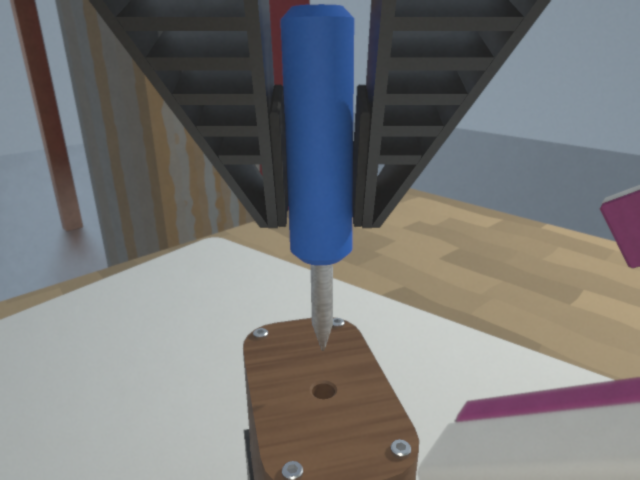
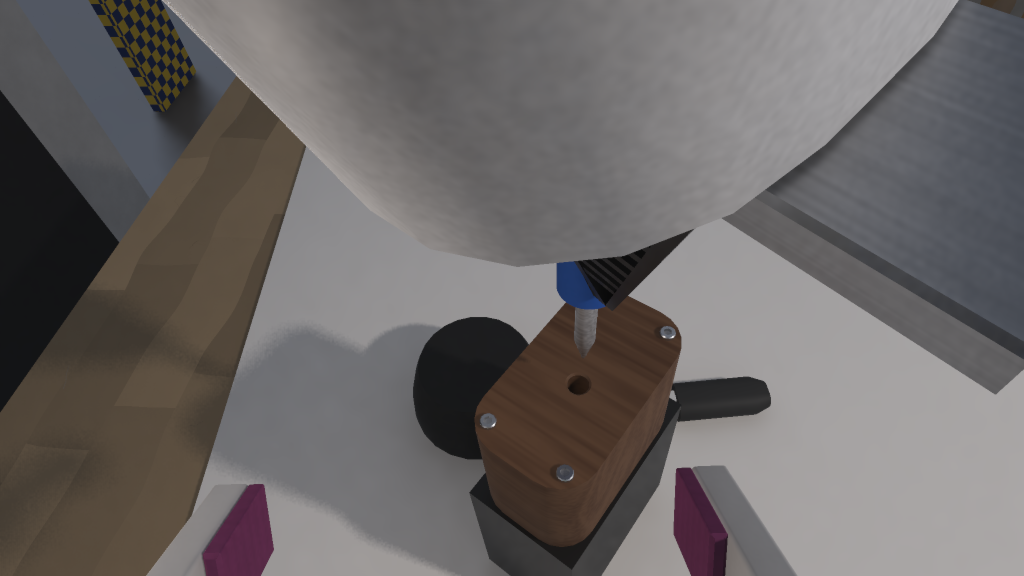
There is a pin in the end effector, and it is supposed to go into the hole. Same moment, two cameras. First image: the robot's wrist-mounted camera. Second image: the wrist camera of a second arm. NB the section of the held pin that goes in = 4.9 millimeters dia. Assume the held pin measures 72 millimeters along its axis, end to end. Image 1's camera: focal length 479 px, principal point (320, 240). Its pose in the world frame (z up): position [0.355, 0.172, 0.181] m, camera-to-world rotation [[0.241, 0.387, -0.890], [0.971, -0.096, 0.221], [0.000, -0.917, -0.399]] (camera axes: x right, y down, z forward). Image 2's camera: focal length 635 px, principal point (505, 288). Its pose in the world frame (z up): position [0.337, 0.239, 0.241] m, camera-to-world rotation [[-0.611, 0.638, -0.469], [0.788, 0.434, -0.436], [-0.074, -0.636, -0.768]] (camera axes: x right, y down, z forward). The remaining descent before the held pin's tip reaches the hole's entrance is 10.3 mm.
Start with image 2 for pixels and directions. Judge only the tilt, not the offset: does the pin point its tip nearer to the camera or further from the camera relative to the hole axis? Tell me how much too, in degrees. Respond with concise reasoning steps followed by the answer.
If it were straight, the pin would be seen about 33° from end-on
It's seen about 36° from end-on
Its top leans 36 - 33 = 3° further from the camera, so its tip points nearer to the camera
Answer: 3 degrees nearer
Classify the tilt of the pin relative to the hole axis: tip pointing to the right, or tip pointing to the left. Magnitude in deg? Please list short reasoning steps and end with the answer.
Tip at (583, 357)
20 mm back along its center line: (587, 302)
If it were straight, that would be at (585, 305)
The difference has a component of 1.8 px to the right
At about 4.69 px/mm, that's 1.8 / 4.69 = 0.4 mm
Its top leans asin(0.4 / 20) = 1° that way, so its tip points to the left
Answer: 1 degree left
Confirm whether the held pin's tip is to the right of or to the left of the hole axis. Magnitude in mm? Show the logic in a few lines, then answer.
Tip at (583, 357), hole at (578, 383)
Gap along the axis ≈ 10.3 mm
Pushed straight in, it lands at (582, 379)
Its miss has a component of 4.1 px to the right
Scale that way ≈ 4.02 px/mm
Offset = 4.1 / 4.02 = 1.0 mm
Answer: 1.0 mm right
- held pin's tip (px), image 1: (322, 350)
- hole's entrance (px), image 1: (323, 389)
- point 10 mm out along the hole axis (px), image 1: (323, 355)
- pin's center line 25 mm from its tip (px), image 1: (321, 251)
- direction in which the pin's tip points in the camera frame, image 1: [0.02, 0.93, 0.36]
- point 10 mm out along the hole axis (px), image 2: (578, 361)
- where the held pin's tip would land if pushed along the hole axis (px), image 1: (322, 385)
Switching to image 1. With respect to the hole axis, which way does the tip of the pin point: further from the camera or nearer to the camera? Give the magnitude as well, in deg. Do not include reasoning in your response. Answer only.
2 degrees nearer
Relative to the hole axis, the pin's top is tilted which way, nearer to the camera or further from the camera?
further
